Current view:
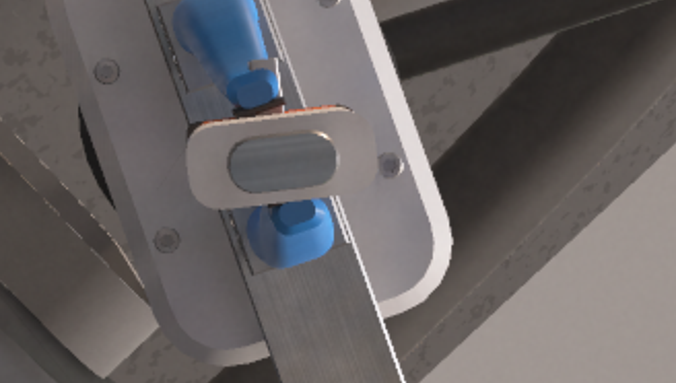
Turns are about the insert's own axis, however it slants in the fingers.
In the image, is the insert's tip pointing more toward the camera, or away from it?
Toward
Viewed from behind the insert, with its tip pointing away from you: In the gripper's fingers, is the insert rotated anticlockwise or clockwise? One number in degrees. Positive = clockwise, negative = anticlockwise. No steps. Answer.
-12
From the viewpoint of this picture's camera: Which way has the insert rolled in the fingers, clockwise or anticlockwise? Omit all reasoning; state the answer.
Clockwise
